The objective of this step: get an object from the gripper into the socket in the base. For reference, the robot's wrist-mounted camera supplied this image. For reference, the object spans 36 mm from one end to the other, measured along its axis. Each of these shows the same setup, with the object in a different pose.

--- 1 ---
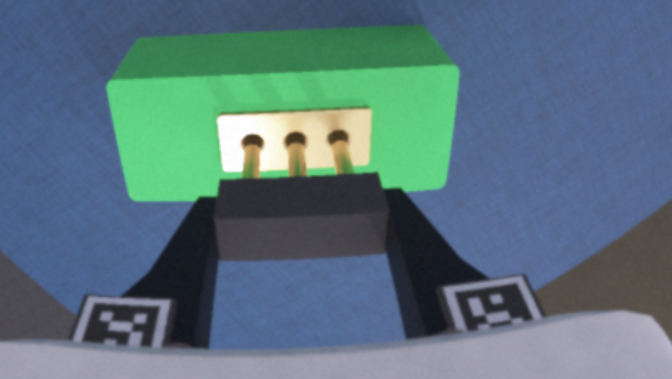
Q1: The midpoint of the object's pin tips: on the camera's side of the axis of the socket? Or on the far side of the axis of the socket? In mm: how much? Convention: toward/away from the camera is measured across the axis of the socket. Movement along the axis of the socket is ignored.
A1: 0 mm
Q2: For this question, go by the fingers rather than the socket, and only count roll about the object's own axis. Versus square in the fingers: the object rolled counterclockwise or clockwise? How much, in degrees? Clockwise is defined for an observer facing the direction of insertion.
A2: 0 deg
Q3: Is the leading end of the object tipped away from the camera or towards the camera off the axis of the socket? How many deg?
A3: 0 deg

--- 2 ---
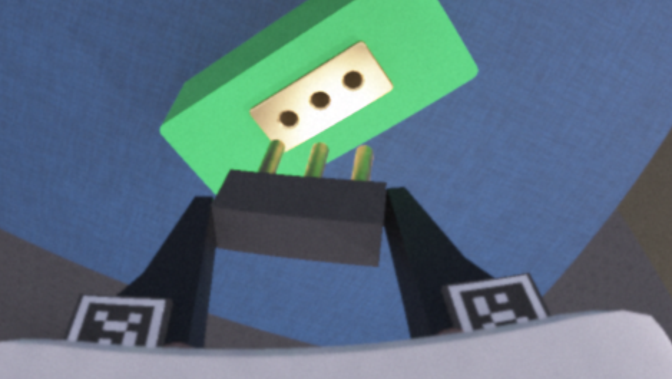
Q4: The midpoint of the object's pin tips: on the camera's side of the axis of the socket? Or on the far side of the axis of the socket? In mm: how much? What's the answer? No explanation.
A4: far side, 3 mm
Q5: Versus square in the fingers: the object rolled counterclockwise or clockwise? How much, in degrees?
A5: 0 deg
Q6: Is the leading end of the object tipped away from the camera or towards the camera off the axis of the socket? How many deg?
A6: 0 deg

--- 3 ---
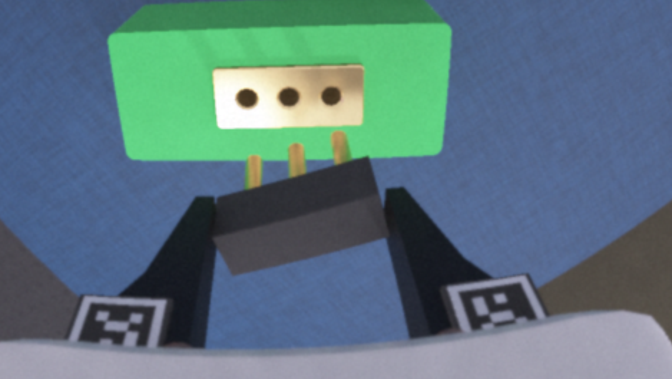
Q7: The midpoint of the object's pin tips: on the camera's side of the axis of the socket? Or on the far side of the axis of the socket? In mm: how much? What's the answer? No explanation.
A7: far side, 10 mm
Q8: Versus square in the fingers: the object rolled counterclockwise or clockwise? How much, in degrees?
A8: counterclockwise, 16 deg
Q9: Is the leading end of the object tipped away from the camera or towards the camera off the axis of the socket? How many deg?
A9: towards, 3 deg

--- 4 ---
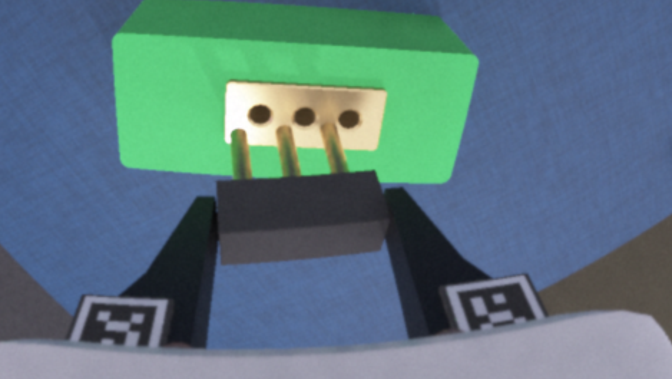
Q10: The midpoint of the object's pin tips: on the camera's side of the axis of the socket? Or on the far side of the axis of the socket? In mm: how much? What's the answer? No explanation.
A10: far side, 2 mm
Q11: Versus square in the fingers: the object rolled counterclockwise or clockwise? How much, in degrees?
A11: clockwise, 5 deg
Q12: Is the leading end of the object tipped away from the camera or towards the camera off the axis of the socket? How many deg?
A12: towards, 14 deg

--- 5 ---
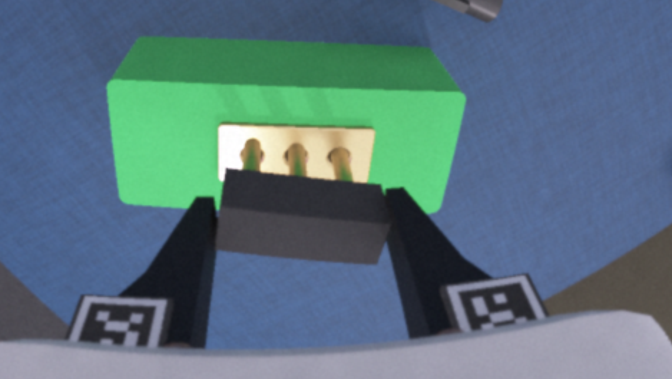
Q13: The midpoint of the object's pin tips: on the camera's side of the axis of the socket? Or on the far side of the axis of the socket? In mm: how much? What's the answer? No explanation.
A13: camera's side, 2 mm
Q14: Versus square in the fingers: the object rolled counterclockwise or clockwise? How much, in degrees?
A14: clockwise, 11 deg
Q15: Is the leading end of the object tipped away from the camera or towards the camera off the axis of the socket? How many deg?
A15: 0 deg

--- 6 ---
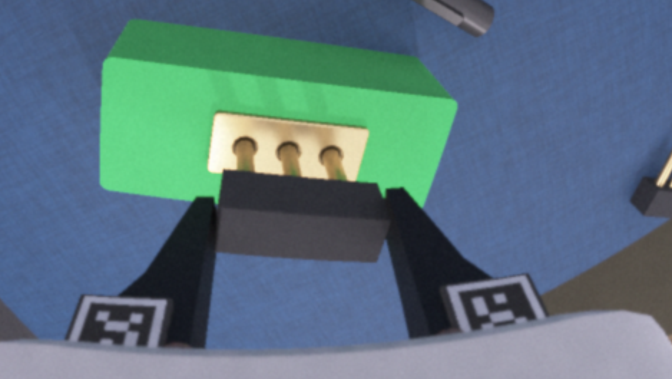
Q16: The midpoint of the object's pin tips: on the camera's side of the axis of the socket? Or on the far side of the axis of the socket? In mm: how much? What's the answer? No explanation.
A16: 0 mm
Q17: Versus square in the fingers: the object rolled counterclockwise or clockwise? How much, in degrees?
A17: clockwise, 12 deg
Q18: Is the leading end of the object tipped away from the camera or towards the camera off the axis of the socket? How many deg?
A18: 0 deg

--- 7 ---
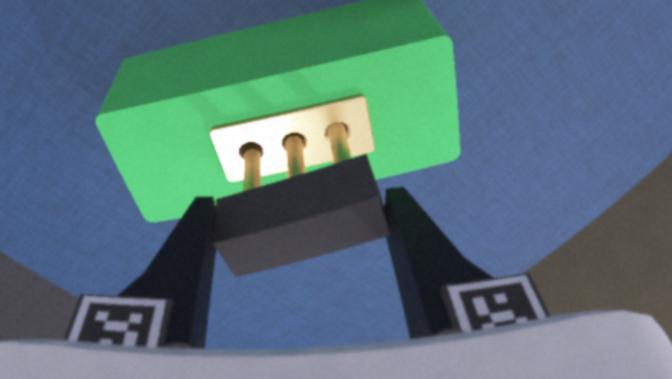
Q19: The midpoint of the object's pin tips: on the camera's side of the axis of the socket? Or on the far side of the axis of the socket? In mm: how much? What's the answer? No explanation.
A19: 0 mm
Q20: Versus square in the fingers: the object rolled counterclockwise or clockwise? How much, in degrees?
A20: counterclockwise, 18 deg
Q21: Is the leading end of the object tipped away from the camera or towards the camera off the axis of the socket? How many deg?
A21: 0 deg
